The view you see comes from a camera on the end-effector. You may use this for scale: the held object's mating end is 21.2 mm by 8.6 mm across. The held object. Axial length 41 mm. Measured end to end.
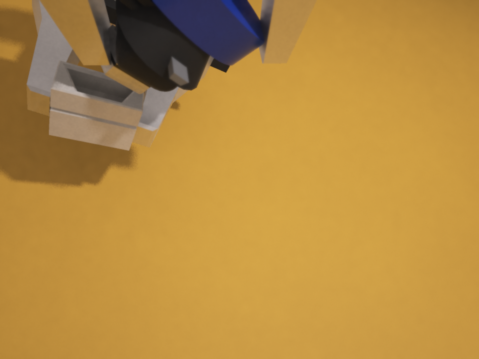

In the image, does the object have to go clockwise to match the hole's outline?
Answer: Yes.
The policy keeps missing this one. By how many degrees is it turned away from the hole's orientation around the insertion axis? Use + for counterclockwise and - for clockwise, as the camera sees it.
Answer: 8°
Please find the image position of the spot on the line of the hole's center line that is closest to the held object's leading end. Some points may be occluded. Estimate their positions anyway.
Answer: [105, 68]
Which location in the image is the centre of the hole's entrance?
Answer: [102, 85]
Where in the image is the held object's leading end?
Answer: [122, 74]
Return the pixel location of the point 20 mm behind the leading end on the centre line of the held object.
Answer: [167, 37]
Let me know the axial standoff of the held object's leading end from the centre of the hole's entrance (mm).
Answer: 7.2 mm
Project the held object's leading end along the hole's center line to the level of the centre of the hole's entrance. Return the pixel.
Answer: [118, 91]
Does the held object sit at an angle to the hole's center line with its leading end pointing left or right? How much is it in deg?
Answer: left, 26 deg
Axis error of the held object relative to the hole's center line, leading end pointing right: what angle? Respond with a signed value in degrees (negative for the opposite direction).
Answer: -26
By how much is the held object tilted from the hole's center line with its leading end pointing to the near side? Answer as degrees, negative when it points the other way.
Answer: 1
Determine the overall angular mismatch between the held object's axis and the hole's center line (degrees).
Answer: 26 deg
